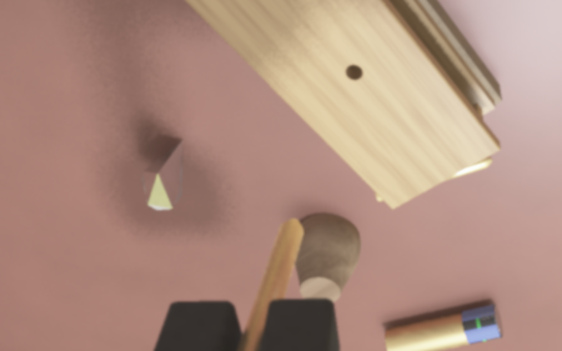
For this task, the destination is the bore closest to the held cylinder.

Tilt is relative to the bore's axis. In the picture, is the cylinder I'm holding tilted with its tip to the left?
No
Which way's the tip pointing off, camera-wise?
Away from the camera.
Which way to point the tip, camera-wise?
Toward the camera.
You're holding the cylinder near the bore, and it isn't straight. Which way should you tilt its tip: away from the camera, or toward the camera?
toward
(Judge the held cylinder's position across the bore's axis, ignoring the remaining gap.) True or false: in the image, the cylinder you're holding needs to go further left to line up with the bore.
False
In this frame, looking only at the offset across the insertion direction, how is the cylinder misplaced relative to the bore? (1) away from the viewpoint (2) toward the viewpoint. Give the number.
2
